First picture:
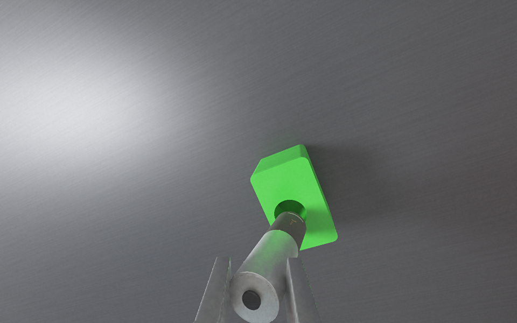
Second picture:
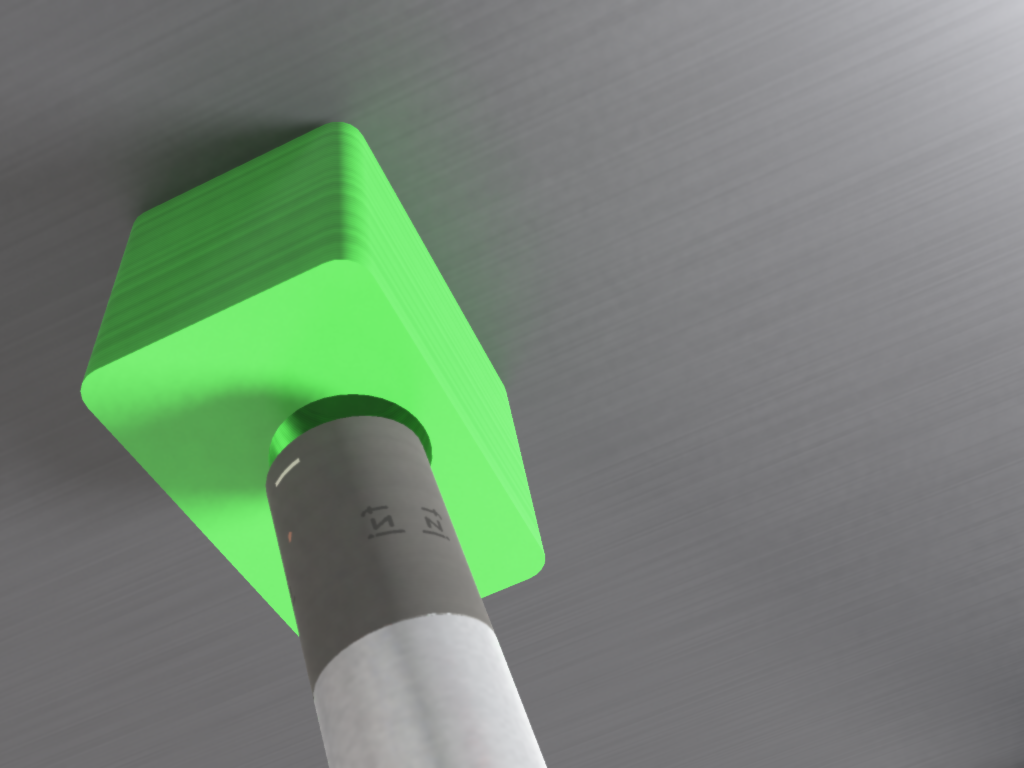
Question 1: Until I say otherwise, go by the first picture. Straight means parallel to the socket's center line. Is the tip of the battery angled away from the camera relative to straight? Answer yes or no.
yes

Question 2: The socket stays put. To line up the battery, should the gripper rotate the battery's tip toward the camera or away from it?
Rotate the tip 8° toward the camera.

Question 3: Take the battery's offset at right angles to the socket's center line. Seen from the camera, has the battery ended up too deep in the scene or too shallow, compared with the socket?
Too deep

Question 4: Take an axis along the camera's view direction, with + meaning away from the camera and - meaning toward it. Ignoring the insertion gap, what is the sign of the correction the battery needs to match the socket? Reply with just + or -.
-

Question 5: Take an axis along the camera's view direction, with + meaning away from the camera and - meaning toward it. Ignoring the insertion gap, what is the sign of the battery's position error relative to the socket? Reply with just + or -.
+

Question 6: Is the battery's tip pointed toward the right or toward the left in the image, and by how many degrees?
Toward the right, 11°

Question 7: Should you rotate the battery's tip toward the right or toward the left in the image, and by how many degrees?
Toward the left, 11°

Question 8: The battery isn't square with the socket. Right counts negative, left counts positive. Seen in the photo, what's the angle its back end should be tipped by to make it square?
-11°
